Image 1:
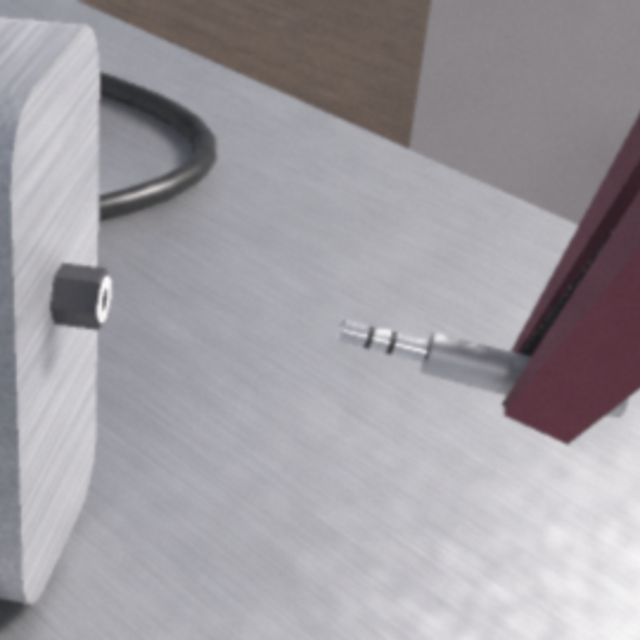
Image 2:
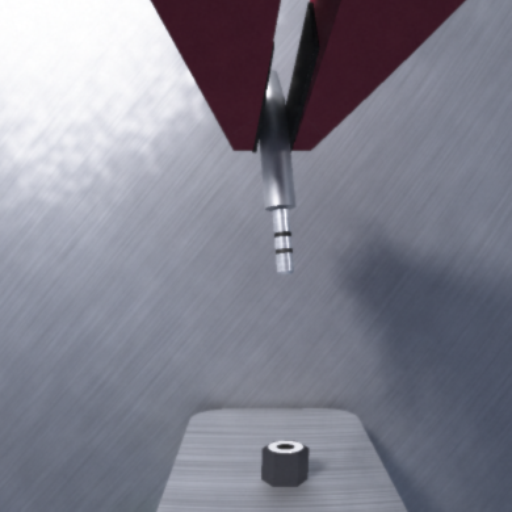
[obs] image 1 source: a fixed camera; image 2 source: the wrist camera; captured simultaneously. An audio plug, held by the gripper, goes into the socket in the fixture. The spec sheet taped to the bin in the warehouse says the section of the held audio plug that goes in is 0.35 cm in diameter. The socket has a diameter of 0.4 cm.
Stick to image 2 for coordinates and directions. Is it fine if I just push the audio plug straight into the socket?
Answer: Not yet. Tilt the audio plug's back end 4° right and 10° toward the camera, pivoting on its leading end. Then push it straight in.
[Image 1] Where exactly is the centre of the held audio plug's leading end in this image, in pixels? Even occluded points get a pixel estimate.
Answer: [339, 329]
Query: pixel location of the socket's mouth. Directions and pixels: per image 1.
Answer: [104, 299]
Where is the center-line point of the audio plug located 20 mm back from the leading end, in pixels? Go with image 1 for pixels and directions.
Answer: [465, 362]
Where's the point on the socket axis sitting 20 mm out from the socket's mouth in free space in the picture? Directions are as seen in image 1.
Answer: [227, 315]
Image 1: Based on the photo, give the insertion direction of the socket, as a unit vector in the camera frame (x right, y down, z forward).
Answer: [-0.96, -0.17, 0.23]
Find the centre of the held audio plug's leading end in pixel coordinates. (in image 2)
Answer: [285, 274]
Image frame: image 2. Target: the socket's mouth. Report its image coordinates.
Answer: [285, 446]
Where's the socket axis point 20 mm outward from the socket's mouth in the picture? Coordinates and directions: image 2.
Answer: [287, 357]
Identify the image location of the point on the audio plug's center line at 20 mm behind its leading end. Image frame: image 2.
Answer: [278, 180]
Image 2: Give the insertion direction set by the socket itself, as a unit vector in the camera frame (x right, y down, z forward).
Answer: [0.00, 0.99, -0.14]
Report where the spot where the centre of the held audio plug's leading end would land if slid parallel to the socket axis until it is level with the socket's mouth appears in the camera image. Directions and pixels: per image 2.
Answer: [283, 446]
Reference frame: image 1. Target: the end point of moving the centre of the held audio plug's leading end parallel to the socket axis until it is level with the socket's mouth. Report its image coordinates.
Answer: [105, 299]
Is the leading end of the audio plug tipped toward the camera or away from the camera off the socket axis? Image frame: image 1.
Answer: toward
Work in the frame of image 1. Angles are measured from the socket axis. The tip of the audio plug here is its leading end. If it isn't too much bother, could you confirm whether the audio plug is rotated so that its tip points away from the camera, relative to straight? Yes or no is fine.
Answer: No
